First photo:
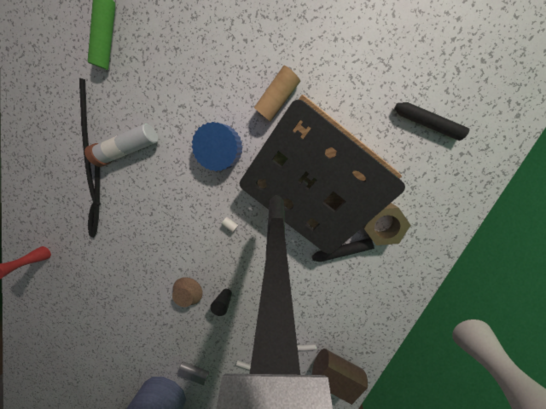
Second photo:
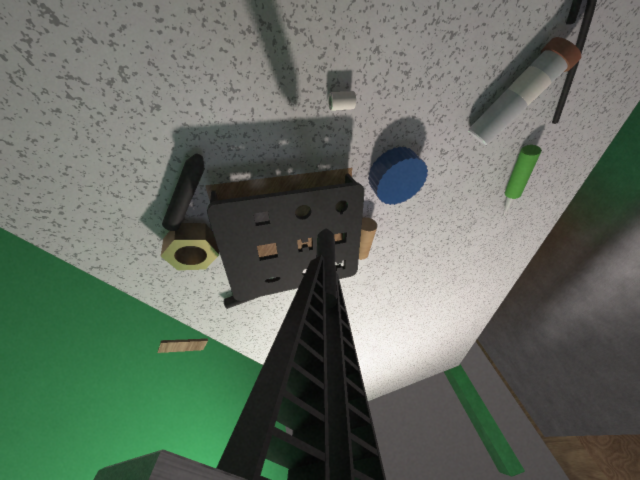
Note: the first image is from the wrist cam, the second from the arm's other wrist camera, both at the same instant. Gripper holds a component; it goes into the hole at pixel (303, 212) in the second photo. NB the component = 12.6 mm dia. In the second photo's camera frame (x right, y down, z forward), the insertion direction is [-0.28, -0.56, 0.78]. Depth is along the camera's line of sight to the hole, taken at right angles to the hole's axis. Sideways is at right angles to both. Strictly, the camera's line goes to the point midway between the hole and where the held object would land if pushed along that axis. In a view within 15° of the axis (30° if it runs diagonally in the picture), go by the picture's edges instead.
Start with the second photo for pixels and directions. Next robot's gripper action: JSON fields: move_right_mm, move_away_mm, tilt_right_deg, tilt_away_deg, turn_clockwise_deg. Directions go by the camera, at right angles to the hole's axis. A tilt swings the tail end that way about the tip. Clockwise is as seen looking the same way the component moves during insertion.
{"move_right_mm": -8.8, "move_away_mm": -12.4, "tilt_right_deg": 16, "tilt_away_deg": 7, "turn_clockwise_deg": 0}
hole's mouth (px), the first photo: (286, 204)
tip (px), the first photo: (276, 197)
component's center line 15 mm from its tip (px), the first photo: (276, 207)
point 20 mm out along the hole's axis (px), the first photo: (282, 213)
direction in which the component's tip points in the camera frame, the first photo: [0.01, -0.57, 0.82]
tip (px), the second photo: (326, 231)
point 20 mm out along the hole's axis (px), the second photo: (309, 225)
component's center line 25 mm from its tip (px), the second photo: (325, 252)
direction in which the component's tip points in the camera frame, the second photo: [0.01, -0.57, 0.82]
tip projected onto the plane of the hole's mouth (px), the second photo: (319, 219)
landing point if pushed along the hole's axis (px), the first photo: (281, 190)
